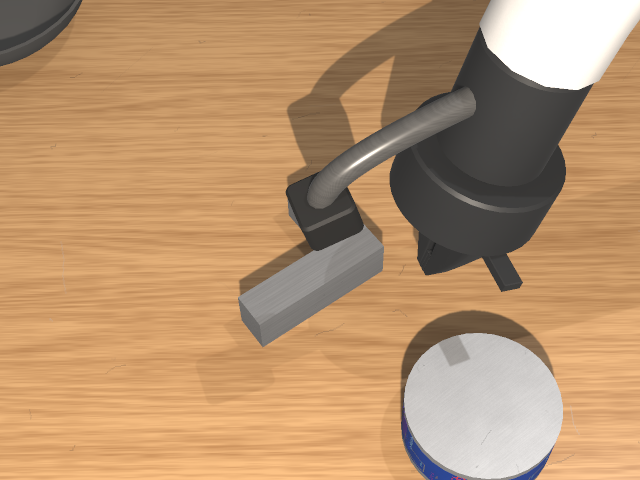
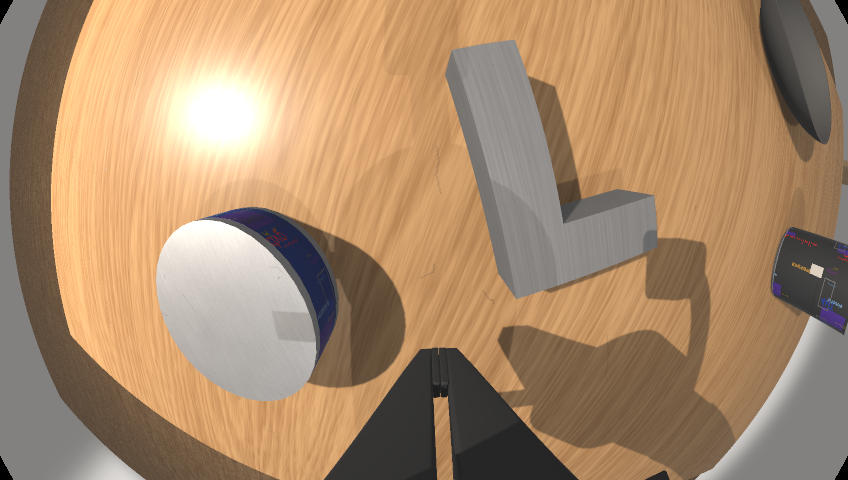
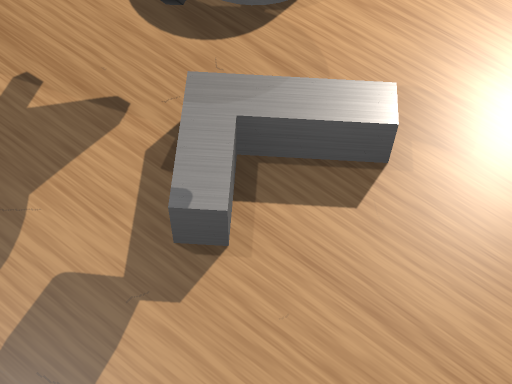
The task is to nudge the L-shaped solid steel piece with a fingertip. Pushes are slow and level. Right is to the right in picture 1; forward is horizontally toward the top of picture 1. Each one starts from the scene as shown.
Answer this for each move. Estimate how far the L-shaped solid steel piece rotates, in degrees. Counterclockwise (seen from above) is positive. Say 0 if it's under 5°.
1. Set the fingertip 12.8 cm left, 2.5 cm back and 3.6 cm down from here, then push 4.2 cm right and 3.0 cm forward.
0
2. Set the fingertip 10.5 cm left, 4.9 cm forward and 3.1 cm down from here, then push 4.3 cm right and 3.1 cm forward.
-32
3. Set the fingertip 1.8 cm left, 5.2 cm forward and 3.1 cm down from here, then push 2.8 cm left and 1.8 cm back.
0
